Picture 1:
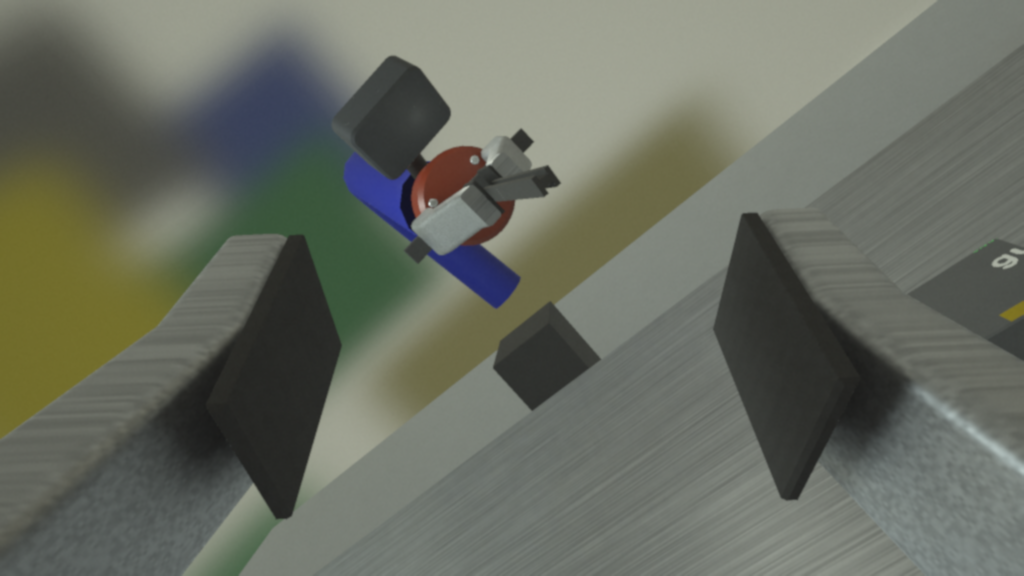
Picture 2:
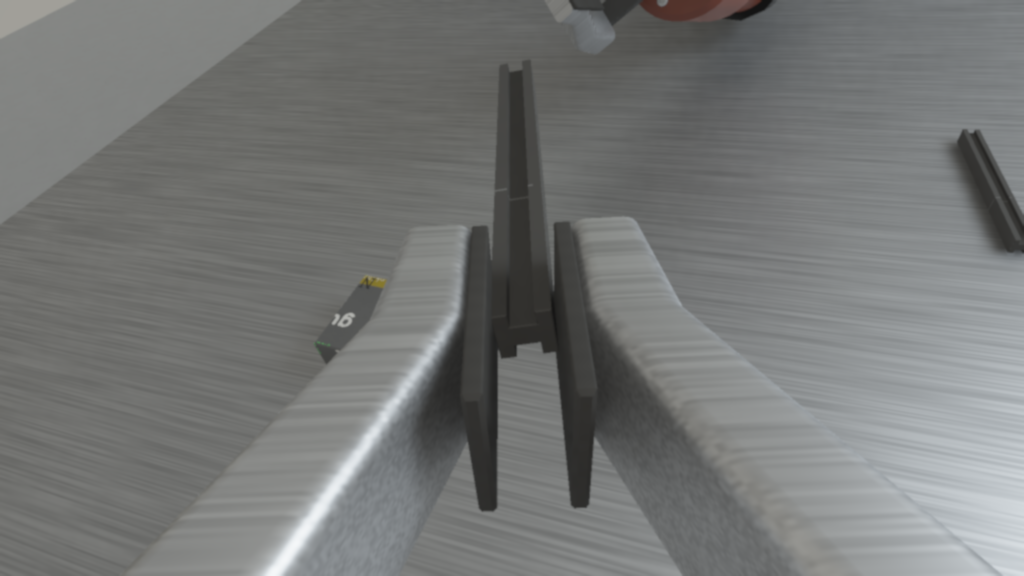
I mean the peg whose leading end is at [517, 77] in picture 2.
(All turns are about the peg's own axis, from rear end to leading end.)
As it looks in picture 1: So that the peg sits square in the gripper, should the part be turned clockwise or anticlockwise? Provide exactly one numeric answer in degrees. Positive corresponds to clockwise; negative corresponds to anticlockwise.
-7

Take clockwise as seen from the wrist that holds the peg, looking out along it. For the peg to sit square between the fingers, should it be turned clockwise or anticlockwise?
clockwise

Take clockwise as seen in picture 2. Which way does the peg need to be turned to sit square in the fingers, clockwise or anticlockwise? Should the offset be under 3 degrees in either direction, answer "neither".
clockwise

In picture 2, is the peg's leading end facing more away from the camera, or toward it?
away

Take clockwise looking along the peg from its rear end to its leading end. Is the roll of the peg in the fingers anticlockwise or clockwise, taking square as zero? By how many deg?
anticlockwise, 7 degrees
